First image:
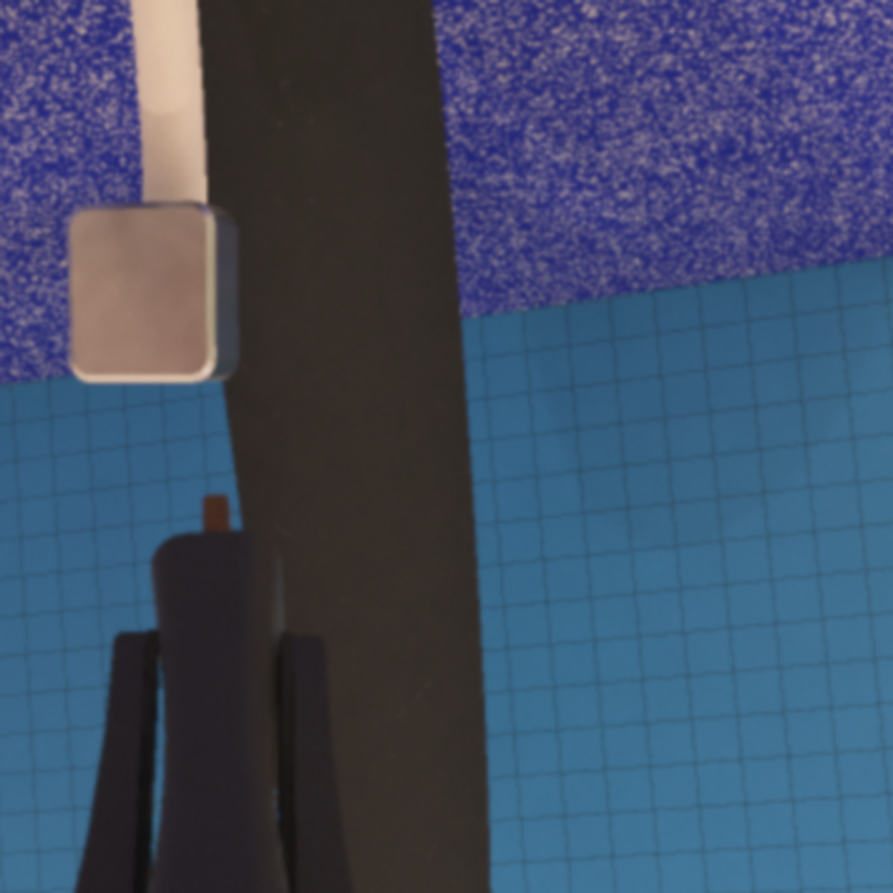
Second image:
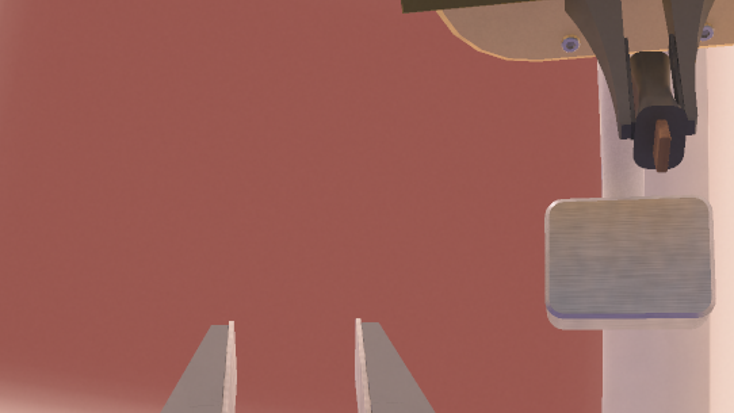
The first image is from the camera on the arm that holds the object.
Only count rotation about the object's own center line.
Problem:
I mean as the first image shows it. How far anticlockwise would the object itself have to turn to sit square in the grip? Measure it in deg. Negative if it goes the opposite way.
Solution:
-4

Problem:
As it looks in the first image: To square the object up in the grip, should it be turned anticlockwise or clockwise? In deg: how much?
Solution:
clockwise, 4°

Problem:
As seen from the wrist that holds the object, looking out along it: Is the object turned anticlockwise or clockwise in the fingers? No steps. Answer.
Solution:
anticlockwise
